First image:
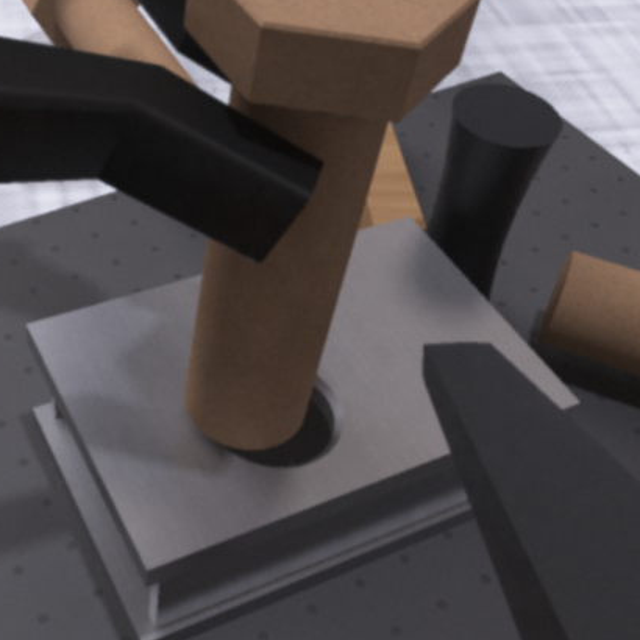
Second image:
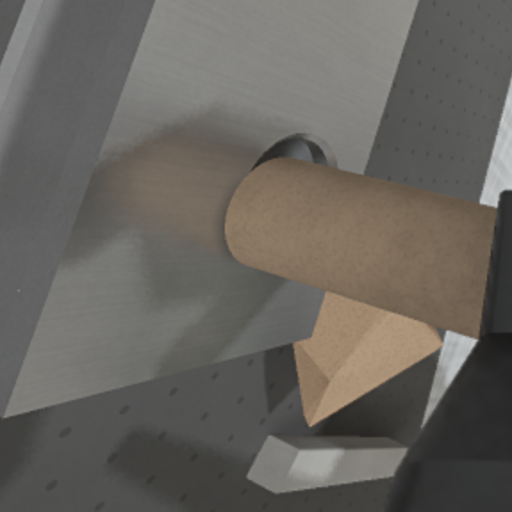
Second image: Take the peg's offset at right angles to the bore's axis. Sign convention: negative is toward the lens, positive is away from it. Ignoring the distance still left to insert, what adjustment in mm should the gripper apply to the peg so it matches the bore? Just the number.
3.2
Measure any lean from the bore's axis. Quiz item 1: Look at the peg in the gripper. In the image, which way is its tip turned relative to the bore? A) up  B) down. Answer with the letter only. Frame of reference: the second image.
B
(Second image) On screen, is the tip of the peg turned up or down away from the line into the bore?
down
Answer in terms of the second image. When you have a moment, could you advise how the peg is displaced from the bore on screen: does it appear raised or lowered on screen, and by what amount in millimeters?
Lowered, 5.0 mm
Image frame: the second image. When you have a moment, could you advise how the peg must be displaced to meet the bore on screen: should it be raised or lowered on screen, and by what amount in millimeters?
Raised, 5.0 mm
